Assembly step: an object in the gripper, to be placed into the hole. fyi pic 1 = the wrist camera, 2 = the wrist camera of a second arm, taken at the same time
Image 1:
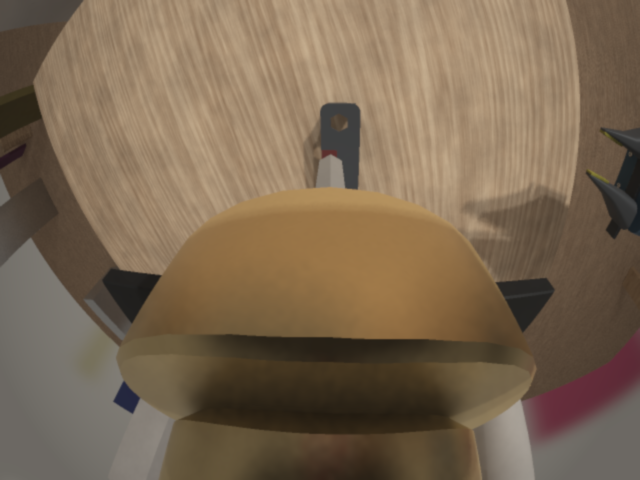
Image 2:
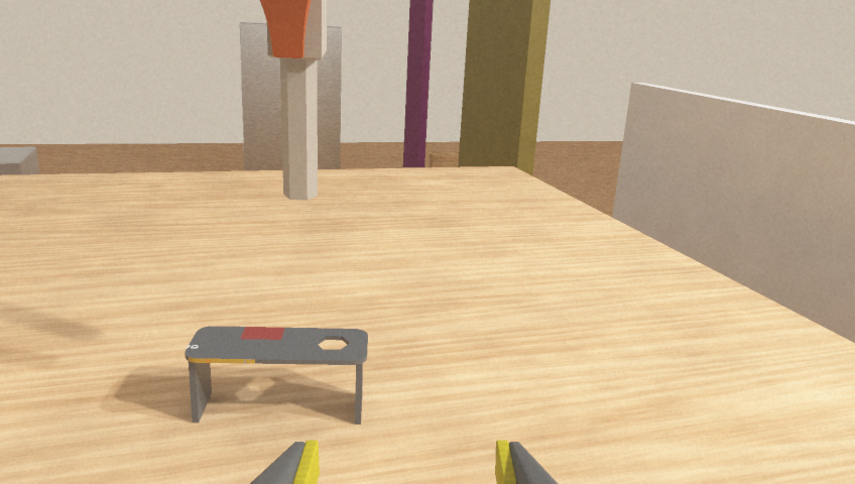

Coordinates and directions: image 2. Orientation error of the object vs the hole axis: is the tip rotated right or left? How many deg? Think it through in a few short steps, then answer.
Tip at (300, 194)
50 mm back along its center line: (298, 81)
If it were straight, that would be at (299, 79)
The difference has a component of 0.8 px left
At about 2.44 px/mm, that's 0.8 / 2.44 = 0.3 mm
Its tail end leans asin(0.3 / 50) = 0° that way
So: 0 degrees
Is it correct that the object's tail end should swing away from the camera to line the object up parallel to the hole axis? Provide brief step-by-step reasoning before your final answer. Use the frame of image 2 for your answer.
If it were straight, the object would be seen about 75° from end-on
It's seen about 70° from end-on
Its tail end leans 75 - 70 = 5° towards the camera, so its tip points away from the camera
So: Yes
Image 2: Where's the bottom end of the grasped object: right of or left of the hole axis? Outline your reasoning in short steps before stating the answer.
Tip at (300, 194), hole at (332, 342)
Gap along the axis ≈ 71.8 mm
Pushed straight in, it lands at (301, 341)
Its miss has a component of 31.2 px left
Scale that way ≈ 2.13 px/mm
Offset = 31.2 / 2.13 = 14.6 mm
So: Left
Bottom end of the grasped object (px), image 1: (330, 166)
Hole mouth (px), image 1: (338, 122)
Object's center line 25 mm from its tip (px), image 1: (330, 182)
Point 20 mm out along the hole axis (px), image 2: (333, 303)
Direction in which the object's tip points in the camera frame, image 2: [-0.06, 0.92, 0.40]
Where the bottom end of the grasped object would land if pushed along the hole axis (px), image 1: (338, 139)
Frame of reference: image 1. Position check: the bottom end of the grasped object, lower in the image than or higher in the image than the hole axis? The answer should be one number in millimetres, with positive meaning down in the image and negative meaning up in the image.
14.8
